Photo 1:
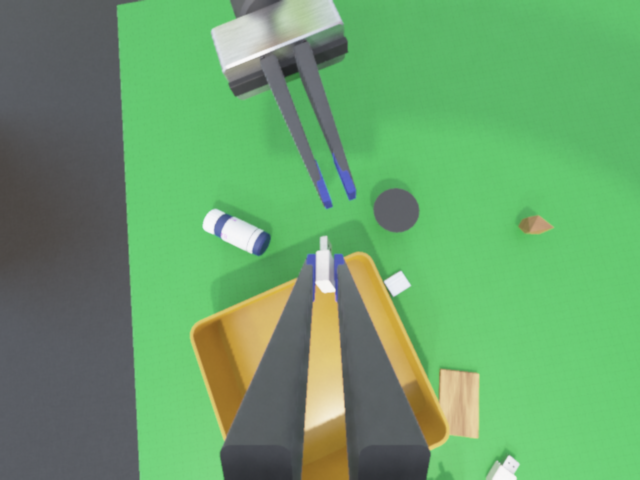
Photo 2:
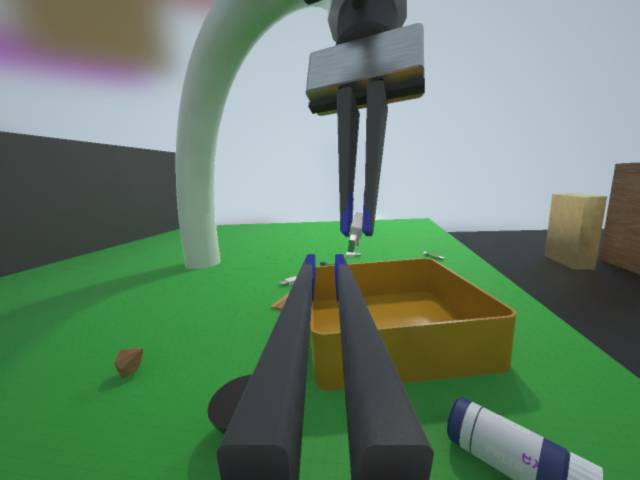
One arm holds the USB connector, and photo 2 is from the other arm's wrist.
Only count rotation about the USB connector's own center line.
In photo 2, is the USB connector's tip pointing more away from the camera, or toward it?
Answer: Toward

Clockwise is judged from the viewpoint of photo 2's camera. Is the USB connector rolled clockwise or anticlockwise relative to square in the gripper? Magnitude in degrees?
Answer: 16 degrees clockwise

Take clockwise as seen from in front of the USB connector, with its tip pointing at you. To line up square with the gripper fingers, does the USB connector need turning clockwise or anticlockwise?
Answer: Anticlockwise
